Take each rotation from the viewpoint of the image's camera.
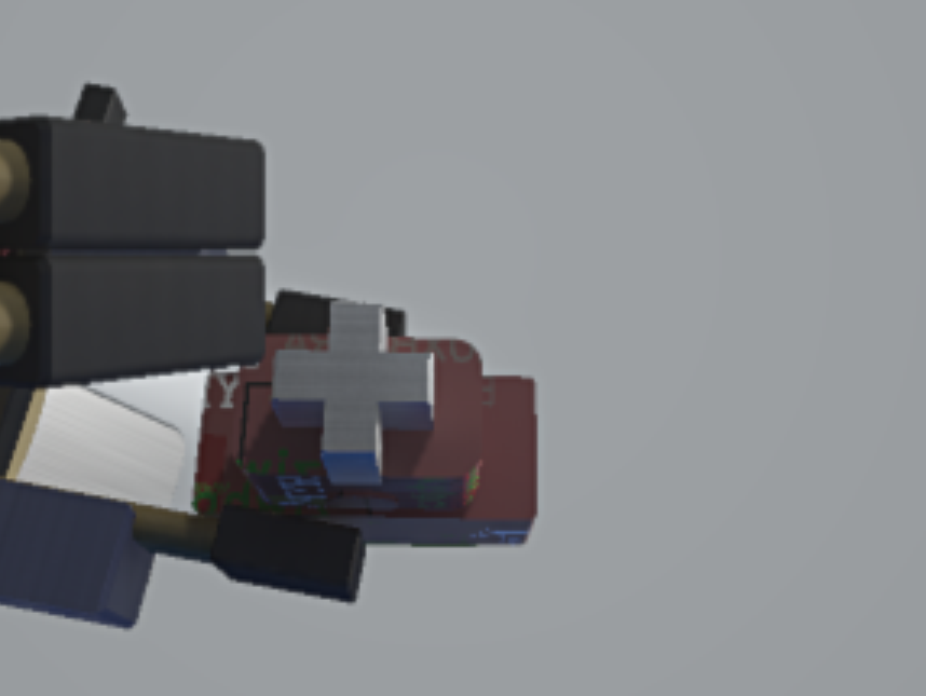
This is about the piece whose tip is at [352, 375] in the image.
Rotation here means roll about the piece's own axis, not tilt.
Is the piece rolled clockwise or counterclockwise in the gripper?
counterclockwise
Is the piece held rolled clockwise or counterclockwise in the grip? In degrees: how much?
counterclockwise, 9 deg
